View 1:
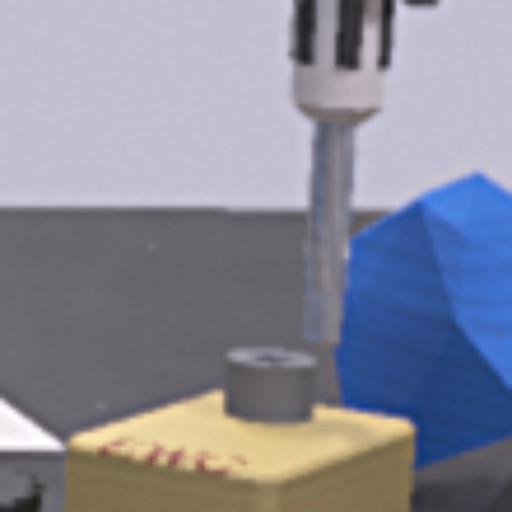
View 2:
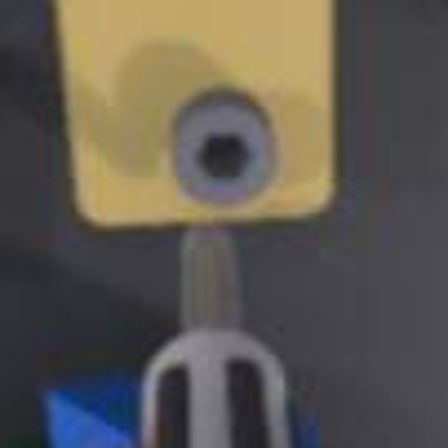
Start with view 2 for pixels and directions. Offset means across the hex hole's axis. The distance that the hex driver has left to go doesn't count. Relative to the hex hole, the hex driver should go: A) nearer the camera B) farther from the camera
A
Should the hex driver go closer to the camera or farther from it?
Closer
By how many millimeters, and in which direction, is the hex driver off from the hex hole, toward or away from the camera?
13 mm away from the camera
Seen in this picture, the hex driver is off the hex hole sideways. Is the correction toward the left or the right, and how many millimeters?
Toward the right, 4 mm
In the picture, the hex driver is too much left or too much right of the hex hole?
Too much left
